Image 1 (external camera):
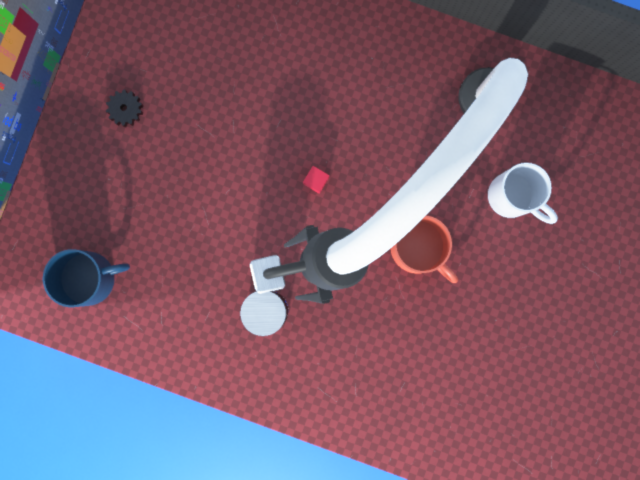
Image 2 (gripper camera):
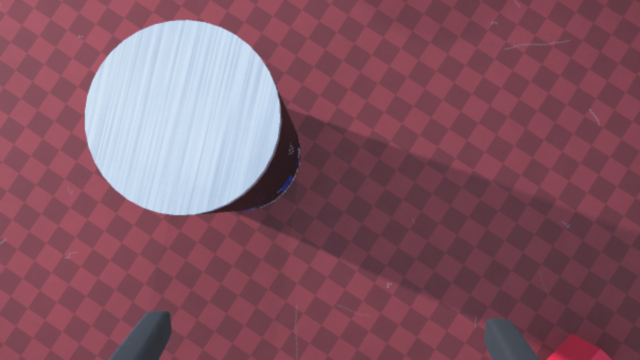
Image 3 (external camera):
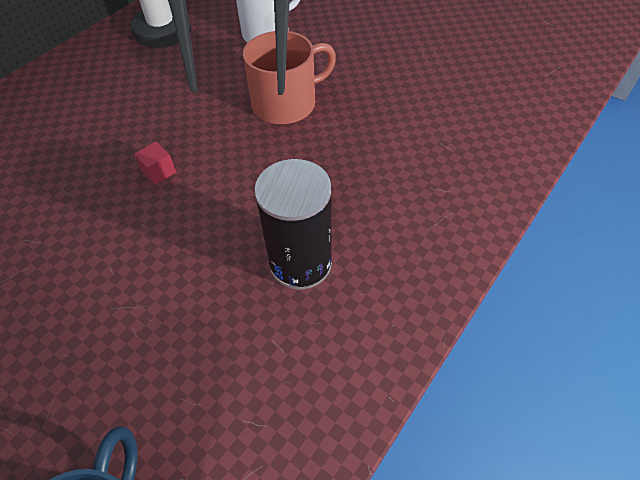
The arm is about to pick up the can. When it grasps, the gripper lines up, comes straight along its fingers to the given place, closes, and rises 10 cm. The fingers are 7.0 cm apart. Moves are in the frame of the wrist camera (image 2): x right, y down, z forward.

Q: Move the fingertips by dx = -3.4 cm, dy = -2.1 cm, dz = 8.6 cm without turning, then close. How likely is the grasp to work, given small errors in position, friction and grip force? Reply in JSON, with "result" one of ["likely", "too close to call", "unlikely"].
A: {"result": "unlikely"}

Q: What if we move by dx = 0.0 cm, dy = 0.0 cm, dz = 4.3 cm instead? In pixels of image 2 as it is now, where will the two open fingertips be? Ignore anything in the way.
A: (211, 283) and (439, 288)
